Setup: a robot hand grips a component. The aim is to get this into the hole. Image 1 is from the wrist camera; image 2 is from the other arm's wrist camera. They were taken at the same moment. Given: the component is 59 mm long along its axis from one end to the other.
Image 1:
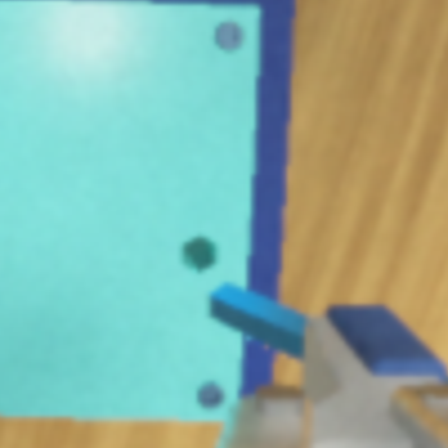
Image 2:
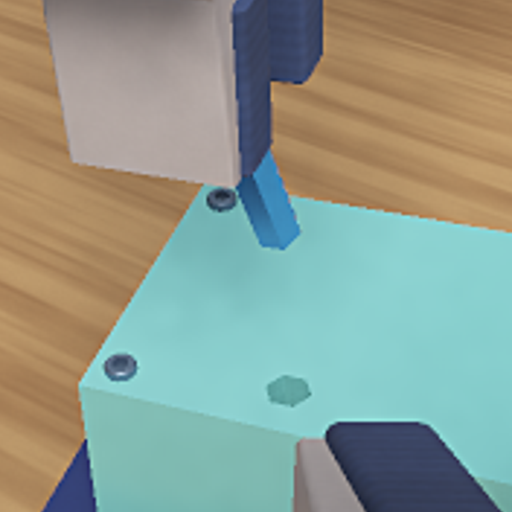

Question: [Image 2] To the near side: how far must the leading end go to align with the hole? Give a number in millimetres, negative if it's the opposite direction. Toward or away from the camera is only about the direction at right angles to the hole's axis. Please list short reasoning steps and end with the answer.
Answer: Image 2: leading end at (278,230), hole at (288,390)
Image 1: leading end at (223,303), hole at (199,254)
Let g be the gap along the axis, d the offset away from image 2's camera, and s the offset to the right in image 2
s ≈ -0.6 mm
In image 2 it looks 24.2 mm out along the axis: 0.72 g + 0.69 d = 24.2
In image 1 it looks 0.2 mm across the axis (right is positive): -0.99 d + 0.14 s = 0.2
Solving: g = 33.9 mm, d = -0.3 mm
=> -0.3

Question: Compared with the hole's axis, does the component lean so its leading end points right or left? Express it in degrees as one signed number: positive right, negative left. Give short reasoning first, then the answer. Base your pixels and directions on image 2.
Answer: Leading end at (278,230)
10 mm back along its center line: (265,200)
If it were straight, that would be at (276,176)
The difference has a component of 11.1 px left
At about 6.92 px/mm, that's 11.1 / 6.92 = 1.6 mm
Its tail end leans asin(1.6 / 10) = 9° that way, so its leading end points right
=> 9

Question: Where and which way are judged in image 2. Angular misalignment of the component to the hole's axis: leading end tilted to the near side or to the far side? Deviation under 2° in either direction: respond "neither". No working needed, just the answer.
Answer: Far side
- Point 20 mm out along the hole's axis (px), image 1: (211,279)
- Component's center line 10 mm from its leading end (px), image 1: (260,319)
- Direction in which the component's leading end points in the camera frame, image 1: [-0.43, -0.20, 0.88]
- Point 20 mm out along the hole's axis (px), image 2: (284,297)
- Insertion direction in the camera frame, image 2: [0.13, 0.76, 0.64]
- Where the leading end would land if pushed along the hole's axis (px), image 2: (284,391)
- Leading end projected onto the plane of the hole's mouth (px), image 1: (201,256)

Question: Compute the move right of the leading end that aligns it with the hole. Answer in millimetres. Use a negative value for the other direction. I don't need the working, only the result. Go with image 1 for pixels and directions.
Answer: -0.4
